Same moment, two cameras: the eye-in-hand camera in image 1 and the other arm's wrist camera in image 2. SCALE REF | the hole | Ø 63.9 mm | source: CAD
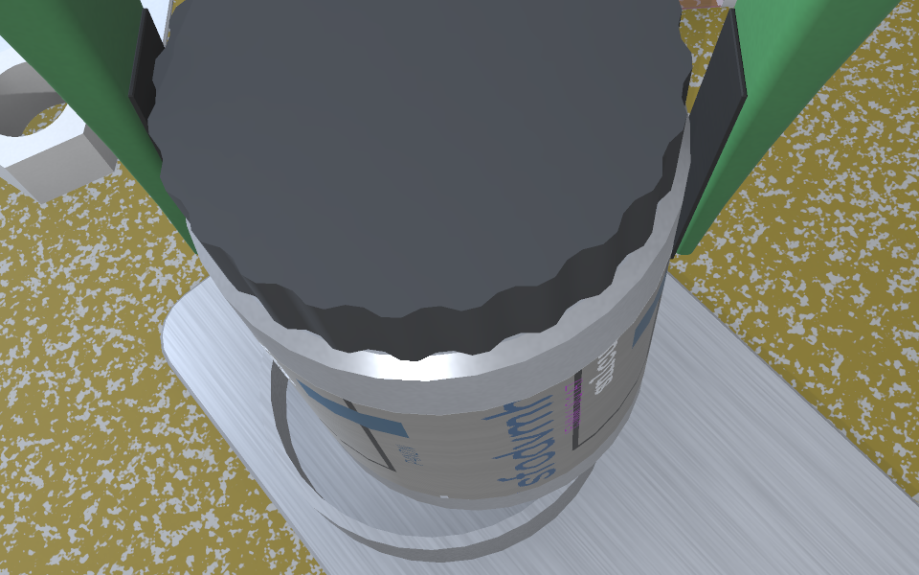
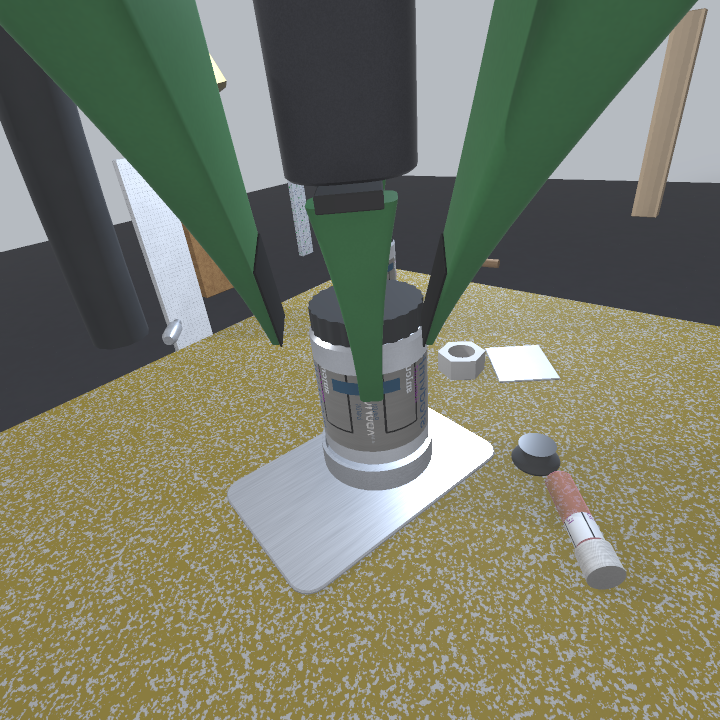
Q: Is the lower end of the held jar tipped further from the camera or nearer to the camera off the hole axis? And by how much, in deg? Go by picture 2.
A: 0 degrees

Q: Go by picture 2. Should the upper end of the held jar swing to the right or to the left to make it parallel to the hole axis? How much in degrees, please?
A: 0 degrees

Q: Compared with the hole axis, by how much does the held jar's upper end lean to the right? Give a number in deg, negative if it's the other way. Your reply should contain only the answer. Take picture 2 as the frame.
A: 0

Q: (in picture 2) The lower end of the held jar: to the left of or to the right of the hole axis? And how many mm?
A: 0.4 mm right

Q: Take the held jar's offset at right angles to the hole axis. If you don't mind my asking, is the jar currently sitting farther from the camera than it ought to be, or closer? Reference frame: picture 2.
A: closer
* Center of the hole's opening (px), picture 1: (433, 367)
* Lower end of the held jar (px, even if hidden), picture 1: (477, 346)
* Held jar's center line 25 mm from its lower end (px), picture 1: (464, 291)
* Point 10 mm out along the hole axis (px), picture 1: (427, 349)
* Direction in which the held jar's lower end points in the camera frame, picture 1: [0.10, 0.41, 0.91]
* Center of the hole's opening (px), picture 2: (376, 432)
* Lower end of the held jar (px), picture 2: (376, 430)
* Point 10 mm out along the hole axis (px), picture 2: (375, 419)
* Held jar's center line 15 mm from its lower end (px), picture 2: (375, 410)
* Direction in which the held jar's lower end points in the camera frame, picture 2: [0.09, 0.86, 0.50]
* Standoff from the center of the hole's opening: 8.3 mm
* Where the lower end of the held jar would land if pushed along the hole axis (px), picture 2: (377, 441)
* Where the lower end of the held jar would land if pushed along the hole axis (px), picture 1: (480, 361)

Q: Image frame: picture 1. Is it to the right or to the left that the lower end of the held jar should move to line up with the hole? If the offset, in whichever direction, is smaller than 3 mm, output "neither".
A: Left

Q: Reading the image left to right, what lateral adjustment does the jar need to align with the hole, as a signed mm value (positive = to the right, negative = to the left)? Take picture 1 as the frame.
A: -8.9 mm
